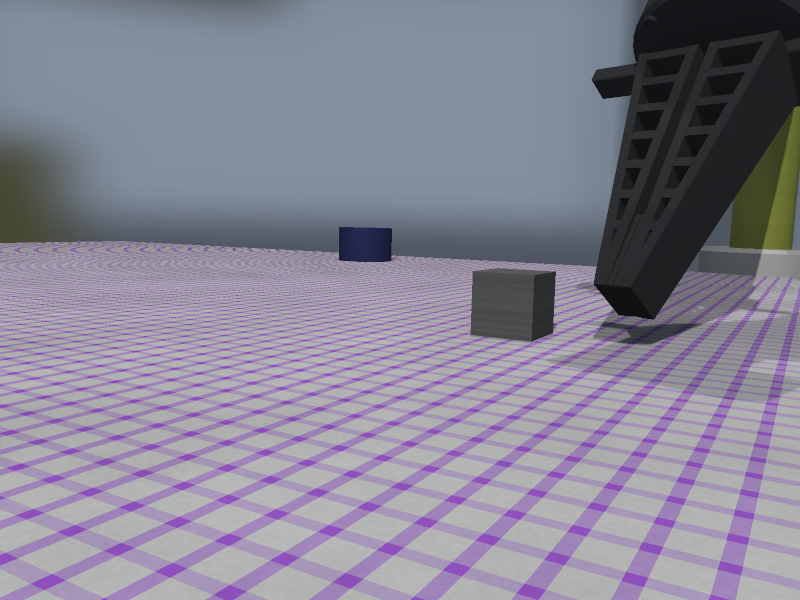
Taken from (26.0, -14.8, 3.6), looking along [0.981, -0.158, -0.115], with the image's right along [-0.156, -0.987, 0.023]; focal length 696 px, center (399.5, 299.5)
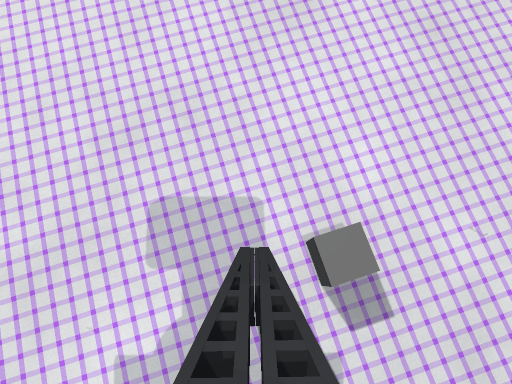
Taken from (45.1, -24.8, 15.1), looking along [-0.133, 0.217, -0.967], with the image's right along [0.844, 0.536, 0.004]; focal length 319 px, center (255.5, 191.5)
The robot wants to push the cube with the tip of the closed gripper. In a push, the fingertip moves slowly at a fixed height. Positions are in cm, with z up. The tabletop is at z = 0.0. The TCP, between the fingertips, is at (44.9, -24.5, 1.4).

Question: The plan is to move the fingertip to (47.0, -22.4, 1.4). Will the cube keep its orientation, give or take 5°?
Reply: No.

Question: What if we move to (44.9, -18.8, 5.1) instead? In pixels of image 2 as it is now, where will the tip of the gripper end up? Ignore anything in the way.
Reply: (343, 119)

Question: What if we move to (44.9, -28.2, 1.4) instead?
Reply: (203, 347)

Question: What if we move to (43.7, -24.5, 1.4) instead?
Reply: (231, 250)
